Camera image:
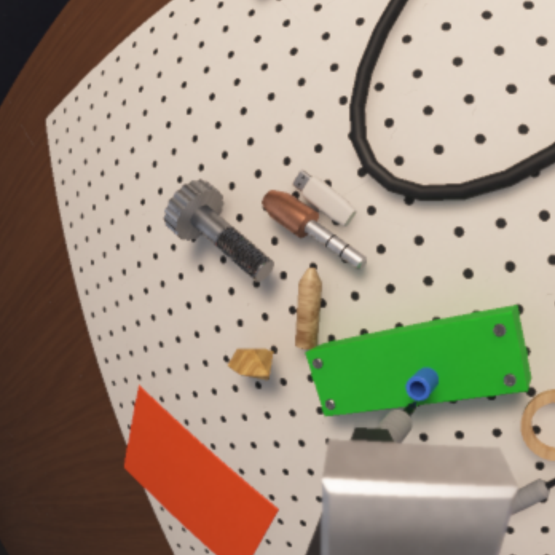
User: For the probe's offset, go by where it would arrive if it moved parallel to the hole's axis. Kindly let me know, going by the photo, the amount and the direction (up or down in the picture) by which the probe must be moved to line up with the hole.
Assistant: Up, 4 mm
